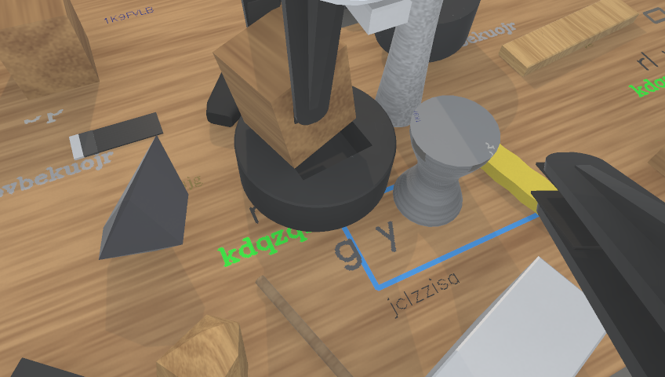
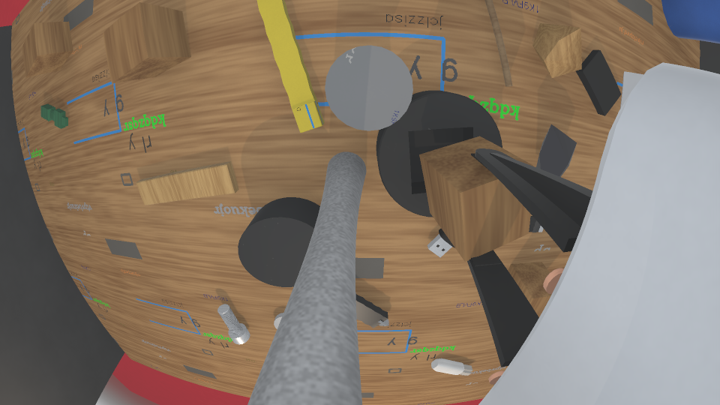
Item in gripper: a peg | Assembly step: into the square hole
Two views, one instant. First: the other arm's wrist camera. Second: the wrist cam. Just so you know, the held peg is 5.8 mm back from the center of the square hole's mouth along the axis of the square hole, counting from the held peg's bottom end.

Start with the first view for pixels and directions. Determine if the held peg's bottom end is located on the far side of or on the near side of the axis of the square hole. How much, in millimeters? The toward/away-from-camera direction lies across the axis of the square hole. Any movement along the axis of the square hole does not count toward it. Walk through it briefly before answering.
The first view: leading end at (299, 120), square hole at (317, 134)
The second view: leading end at (455, 175), square hole at (442, 161)
Let g be the gap along the axis, d the offset away from the first view's camera, and s the offset to the right in the first view
s ≈ -7.2 mm
In the first view it looks 5.3 mm out along the axis: 0.62 g + 0.79 d + 0.02 s = 5.3
In the second view it looks 0.2 mm across the axis (right is positive): -0.94 d - 0.35 s = 0.2
Solving: g = 5.6 mm, d = 2.5 mm
So: Far side, 2.5 mm
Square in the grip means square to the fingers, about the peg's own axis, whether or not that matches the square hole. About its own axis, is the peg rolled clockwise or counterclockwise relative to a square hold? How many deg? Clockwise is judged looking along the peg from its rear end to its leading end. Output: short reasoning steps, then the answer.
Across its leading end, its midline runs from (268, 144) to (329, 96)
Square in the fingers, that would run from (263, 137) to (335, 102)
So it's rolled about 15° counterclockwise
So: Counterclockwise, 15°
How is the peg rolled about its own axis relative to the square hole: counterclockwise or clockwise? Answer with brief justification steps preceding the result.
Across its leading end, its midline runs from (268, 144) to (329, 96)
Matched to the square hole, that would run from (264, 140) to (332, 100)
So it's rolled about 9° counterclockwise
So: Counterclockwise
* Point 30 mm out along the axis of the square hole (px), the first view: (318, 81)
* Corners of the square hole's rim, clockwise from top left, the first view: (262, 123), (329, 93), (372, 145), (303, 180)
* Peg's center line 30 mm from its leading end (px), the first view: (283, 67)
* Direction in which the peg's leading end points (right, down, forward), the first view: [0.12, 0.49, 0.87]
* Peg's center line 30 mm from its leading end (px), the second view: (487, 204)
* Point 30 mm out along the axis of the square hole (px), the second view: (461, 184)
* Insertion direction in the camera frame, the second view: [0.02, -0.44, 0.90]
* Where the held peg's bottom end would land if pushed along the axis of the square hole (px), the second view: (451, 171)
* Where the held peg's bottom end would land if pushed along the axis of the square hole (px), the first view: (299, 129)
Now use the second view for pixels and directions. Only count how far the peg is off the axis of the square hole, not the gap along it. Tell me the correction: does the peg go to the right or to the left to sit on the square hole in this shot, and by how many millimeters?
To the left, 5.5 millimeters
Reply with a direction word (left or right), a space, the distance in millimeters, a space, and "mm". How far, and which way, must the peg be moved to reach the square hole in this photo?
left 5.5 mm
